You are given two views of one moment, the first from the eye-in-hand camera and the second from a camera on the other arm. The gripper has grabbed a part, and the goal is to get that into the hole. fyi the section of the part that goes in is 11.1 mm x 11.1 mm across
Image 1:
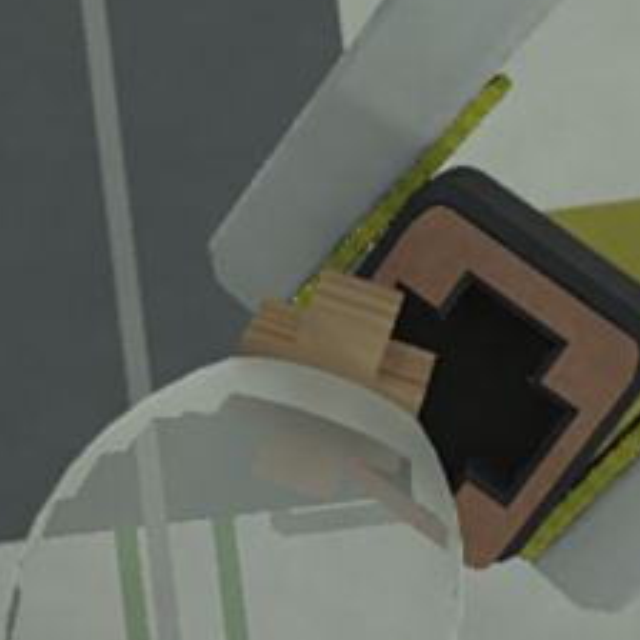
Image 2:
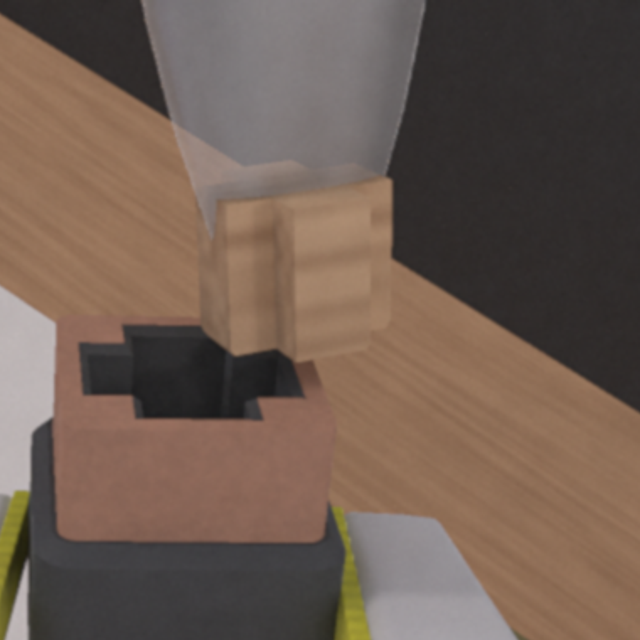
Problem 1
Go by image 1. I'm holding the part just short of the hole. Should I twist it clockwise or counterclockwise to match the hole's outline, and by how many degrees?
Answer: Clockwise, 16 degrees.
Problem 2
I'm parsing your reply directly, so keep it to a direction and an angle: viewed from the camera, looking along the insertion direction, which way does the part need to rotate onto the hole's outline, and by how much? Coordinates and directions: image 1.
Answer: clockwise 16°
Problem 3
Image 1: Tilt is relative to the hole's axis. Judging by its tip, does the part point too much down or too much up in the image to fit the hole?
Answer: up
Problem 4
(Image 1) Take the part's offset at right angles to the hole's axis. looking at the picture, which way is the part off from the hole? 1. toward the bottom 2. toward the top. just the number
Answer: 2
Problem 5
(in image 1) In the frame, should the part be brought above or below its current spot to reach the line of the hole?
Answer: Below
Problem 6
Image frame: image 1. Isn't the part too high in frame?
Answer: Yes
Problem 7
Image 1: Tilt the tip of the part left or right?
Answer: Right
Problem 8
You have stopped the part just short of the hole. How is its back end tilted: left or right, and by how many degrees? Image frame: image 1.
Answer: Right, 2°
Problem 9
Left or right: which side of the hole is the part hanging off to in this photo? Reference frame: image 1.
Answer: left
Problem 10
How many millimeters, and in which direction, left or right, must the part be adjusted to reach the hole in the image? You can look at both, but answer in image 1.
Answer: 6.9 mm, right
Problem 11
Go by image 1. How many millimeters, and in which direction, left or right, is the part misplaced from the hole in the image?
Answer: 6.9 mm, left
